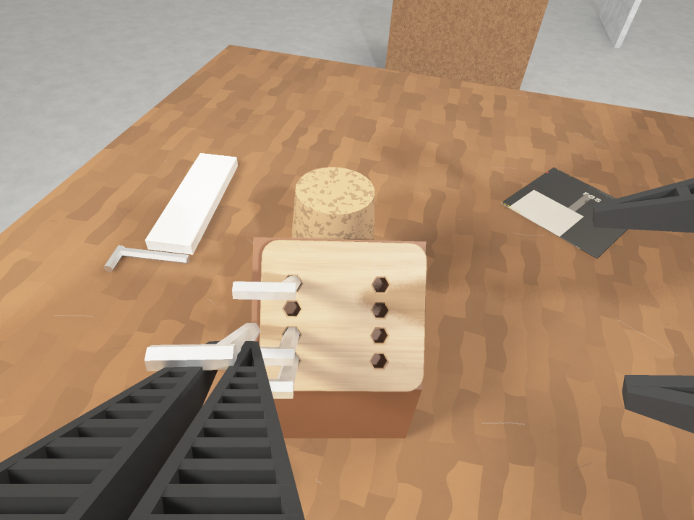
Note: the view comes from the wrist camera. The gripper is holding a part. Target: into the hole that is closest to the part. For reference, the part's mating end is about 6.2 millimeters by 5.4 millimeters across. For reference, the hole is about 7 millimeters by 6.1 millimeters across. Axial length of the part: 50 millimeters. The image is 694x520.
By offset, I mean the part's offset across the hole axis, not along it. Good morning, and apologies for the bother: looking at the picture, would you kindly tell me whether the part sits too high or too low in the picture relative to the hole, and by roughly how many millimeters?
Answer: Too low, by 3.3 mm
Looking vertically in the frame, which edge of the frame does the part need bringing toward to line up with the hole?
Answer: The top edge
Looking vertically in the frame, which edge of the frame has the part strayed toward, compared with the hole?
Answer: The bottom edge
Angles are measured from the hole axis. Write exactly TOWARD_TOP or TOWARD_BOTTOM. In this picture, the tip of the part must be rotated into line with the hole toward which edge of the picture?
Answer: TOWARD_TOP
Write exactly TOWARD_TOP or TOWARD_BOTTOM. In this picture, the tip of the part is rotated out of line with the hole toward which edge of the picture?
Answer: TOWARD_BOTTOM
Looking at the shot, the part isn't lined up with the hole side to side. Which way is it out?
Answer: Left
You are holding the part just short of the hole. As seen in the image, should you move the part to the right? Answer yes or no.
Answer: Yes
